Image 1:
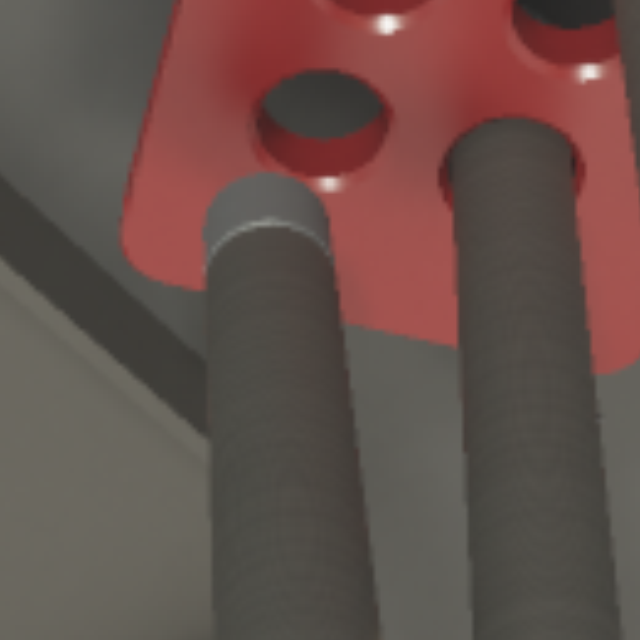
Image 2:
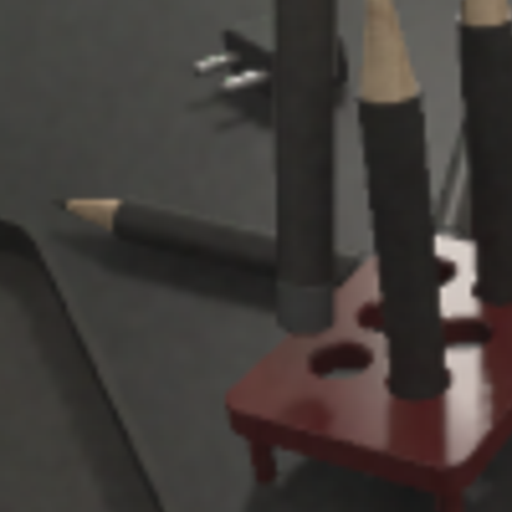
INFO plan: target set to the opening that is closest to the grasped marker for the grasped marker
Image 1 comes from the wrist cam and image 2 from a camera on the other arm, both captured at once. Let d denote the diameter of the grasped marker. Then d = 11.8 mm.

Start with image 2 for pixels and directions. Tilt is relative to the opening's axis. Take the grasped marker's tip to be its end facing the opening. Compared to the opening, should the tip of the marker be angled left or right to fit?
Right.
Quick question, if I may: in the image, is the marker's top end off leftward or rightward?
It is off 8° rightward.
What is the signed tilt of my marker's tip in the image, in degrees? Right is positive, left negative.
-8°
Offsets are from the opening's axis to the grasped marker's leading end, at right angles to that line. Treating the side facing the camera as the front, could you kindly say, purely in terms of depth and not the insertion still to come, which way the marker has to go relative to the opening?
Toward the back
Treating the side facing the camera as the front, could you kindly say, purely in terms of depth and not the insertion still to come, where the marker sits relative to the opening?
In front of it
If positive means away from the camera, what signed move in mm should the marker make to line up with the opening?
+1.0 mm
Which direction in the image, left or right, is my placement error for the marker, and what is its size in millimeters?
Left, 5.9 mm
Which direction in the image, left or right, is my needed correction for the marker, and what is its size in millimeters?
Right, 5.9 mm
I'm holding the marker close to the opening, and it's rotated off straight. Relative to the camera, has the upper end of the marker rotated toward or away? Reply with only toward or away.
away
